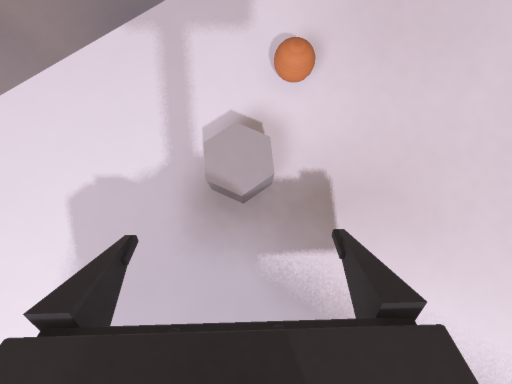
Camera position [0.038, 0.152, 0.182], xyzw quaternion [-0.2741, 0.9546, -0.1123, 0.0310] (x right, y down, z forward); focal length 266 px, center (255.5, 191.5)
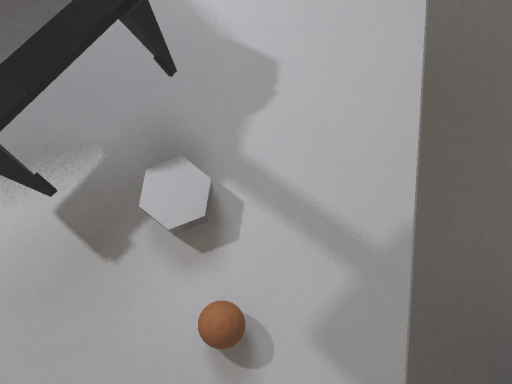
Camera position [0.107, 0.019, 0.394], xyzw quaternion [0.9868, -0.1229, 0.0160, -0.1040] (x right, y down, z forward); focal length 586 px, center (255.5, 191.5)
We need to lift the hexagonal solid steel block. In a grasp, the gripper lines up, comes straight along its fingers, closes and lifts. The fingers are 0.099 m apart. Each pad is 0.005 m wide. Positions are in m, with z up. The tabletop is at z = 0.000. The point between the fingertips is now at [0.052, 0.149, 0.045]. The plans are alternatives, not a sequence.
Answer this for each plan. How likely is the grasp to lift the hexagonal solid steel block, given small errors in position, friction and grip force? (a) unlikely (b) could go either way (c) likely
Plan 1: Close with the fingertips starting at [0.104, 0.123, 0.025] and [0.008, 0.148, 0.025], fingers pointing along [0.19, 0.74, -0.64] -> a
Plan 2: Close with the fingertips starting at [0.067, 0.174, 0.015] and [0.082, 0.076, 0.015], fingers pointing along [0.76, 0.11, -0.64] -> c
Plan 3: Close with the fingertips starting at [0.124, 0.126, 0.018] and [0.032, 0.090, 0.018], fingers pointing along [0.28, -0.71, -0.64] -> c
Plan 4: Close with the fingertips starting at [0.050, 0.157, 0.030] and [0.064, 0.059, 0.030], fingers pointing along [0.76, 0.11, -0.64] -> a
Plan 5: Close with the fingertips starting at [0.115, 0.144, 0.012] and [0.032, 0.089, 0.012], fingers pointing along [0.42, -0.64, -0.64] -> c
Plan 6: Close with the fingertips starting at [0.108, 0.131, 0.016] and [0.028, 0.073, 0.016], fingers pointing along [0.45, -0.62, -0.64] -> c
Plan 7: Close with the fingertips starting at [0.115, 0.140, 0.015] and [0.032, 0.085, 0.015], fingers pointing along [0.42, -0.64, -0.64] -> c
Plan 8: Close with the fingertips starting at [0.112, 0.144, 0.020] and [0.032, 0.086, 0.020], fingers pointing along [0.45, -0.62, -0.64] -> b
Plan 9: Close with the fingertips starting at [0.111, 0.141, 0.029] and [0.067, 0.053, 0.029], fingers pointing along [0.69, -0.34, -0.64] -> a
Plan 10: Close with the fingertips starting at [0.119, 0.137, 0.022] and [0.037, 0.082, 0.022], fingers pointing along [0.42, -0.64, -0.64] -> c
